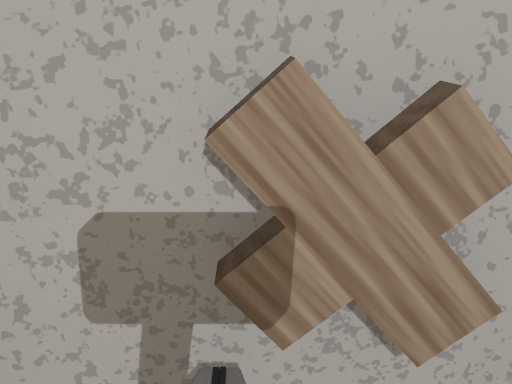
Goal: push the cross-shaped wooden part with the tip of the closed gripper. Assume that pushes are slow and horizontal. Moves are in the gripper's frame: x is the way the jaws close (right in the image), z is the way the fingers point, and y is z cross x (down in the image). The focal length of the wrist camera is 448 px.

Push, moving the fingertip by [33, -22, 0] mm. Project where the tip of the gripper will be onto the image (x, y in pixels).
[330, 311]

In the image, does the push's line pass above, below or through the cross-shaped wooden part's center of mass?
Below it

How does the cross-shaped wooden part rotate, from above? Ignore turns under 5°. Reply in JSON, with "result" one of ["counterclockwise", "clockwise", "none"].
{"result": "counterclockwise"}
